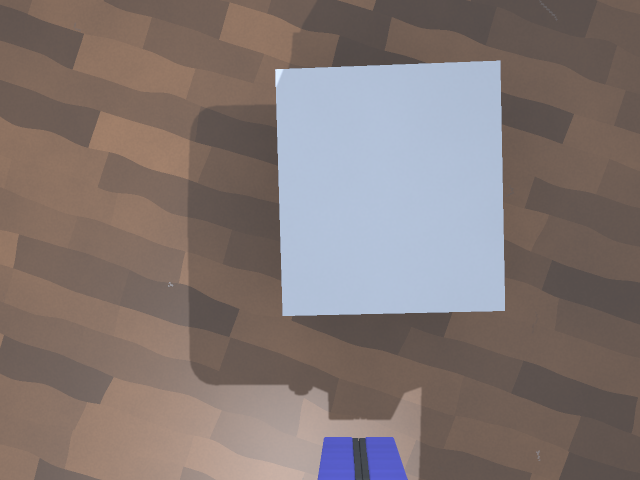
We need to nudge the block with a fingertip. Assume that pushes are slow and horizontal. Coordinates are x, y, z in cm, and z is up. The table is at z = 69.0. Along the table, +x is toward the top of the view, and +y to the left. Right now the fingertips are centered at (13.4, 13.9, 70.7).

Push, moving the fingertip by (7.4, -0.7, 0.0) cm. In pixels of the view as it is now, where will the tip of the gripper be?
(382, 210)

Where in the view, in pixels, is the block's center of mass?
(383, 194)

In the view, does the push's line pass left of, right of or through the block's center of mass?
Through it

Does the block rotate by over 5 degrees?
No.
